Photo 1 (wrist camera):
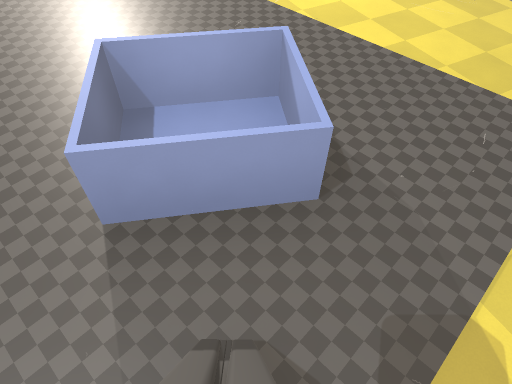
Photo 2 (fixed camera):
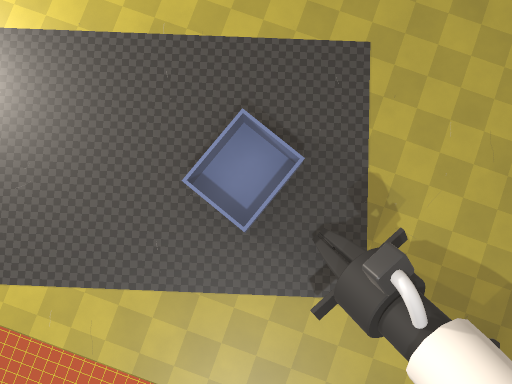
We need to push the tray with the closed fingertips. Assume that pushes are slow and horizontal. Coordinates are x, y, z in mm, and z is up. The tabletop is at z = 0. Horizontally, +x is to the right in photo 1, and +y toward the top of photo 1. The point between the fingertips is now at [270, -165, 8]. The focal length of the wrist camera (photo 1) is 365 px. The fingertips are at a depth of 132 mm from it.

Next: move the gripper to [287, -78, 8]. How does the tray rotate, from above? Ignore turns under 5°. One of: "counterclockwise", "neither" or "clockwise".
counterclockwise

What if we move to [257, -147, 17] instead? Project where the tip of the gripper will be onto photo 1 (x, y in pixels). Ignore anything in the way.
[193, 290]
